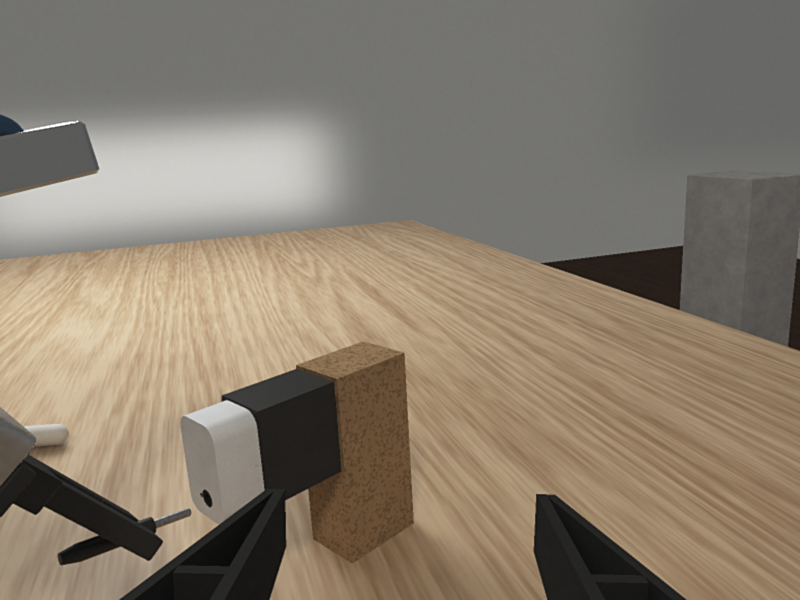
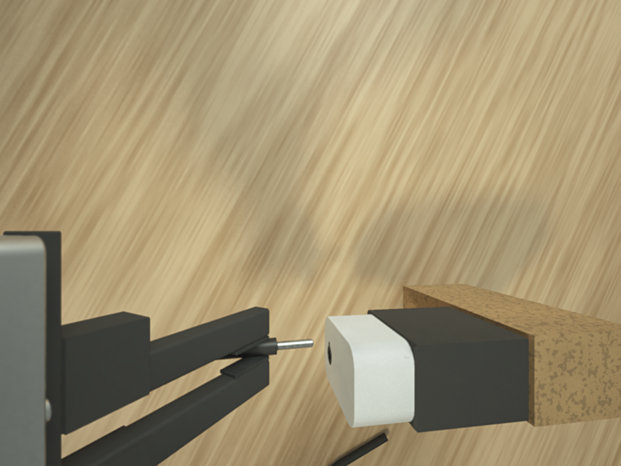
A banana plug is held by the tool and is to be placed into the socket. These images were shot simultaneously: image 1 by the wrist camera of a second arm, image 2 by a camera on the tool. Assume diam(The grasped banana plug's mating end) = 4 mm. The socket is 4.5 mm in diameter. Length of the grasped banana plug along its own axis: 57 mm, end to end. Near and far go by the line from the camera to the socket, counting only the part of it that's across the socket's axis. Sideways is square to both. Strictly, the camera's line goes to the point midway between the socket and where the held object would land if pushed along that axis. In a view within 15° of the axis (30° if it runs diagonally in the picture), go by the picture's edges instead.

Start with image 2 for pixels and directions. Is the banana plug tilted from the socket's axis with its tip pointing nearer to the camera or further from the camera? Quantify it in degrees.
Further, 5.6°
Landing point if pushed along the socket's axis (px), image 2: [327, 342]
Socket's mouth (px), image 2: [329, 354]
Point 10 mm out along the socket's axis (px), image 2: [308, 356]
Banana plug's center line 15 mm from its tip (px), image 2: [282, 345]
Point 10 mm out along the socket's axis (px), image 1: [187, 507]
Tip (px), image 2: [312, 342]
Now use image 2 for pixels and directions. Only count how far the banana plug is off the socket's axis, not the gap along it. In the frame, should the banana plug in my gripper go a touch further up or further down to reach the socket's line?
down
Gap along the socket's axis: 7 mm
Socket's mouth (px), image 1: [207, 498]
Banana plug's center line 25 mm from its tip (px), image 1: [136, 531]
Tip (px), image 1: [190, 511]
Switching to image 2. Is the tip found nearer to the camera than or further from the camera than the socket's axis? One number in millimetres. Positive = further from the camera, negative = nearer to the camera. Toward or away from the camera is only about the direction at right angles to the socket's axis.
3
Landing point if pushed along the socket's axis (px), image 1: [204, 504]
